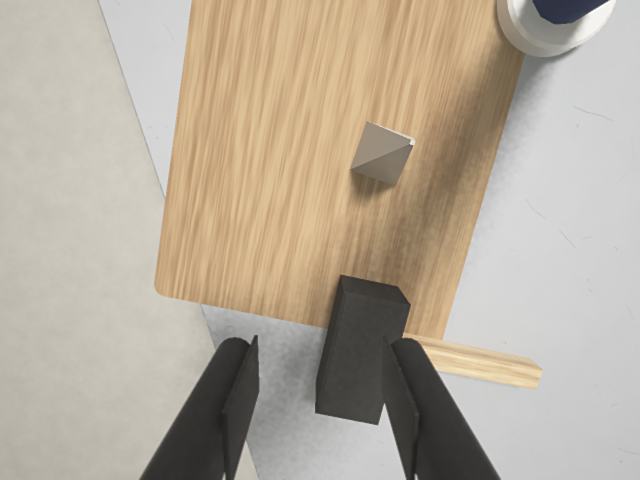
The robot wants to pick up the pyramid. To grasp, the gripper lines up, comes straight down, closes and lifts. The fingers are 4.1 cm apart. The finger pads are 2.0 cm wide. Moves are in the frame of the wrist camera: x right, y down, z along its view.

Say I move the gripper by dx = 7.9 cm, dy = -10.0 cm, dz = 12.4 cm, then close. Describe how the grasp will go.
A finger hits the pyramid on the way in.
